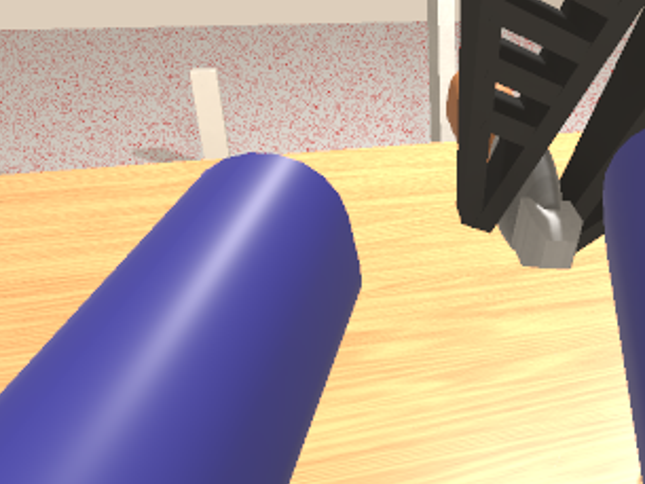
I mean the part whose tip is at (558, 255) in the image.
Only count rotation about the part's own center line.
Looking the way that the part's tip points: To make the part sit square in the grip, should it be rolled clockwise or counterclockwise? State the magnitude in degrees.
Counterclockwise, 16°
